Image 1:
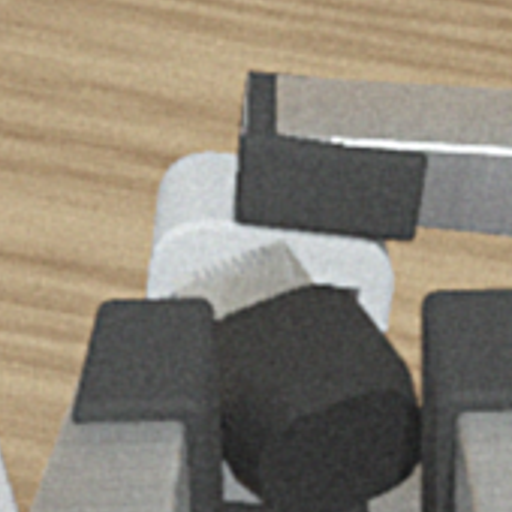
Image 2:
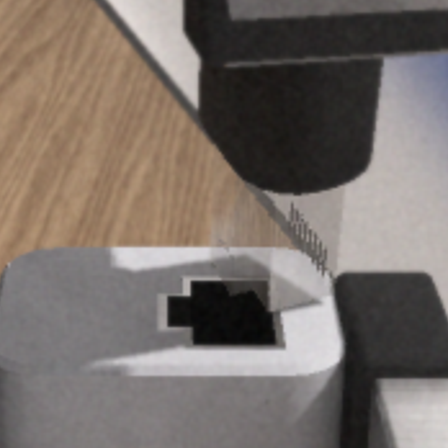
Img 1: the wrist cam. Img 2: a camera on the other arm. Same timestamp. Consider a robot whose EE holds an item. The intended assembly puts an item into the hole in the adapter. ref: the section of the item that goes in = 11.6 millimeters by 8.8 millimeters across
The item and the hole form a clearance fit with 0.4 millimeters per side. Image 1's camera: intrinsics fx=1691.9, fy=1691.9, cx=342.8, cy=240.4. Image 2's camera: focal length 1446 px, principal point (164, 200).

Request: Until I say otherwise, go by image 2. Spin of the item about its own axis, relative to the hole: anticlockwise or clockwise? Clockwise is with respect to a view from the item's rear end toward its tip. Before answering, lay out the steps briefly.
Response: Across its tip, its midline runs from (231, 277) to (316, 254)
Matched to the hole, that would run from (227, 265) to (321, 266)
So it's rolled about 22° anticlockwise
=> anticlockwise
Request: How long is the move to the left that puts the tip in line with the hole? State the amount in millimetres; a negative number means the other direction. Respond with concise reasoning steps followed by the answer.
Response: Tip at (274, 266), hole at (231, 311)
Gap along the axis ≈ 1.8 mm
Pushed straight in, it lands at (273, 283)
Its miss has a component of 41.1 px to the right
Scale that way ≈ 10.86 px/mm
Offset = 41.1 / 10.86 = 3.8 mm
=> +3.8
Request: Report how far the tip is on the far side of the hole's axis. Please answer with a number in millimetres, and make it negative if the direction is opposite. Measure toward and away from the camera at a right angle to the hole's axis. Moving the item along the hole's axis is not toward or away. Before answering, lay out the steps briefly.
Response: Image 2: tip at (274, 266), hole at (231, 311)
Image 1: tip at (235, 285), hole at (287, 320)
Let g be the gap along the axis, d the offset away from image 2's camera, and s the offset to the right in image 2
s ≈ 3.8 mm
In image 2 it looks 4.4 mm out along the axis: 0.88 g + 0.47 d - 0.01 s = 4.4
In image 1 it looks -4.9 mm across the axis (right is positive): -0.97 d + 0.24 s = -4.9
Solving: g = 1.8 mm, d = 6.0 mm
=> +6.0
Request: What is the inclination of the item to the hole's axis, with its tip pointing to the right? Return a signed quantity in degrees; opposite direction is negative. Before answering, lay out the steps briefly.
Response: Tip at (274, 266)
20 mm back along its center line: (286, 89)
If it were straight, that would be at (281, 61)
The difference has a component of 5.2 px to the right
At about 11.61 px/mm, that's 5.2 / 11.61 = 0.4 mm
Its rear end leans asin(0.4 / 20) = 1° that way, so its tip points to the left
=> -1
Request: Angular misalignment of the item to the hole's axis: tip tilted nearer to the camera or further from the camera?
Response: further
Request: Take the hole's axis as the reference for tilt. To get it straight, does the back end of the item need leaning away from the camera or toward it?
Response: Away from the camera
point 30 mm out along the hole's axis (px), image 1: (297, 474)
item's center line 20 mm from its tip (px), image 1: (294, 379)
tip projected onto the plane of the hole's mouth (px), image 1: (235, 277)
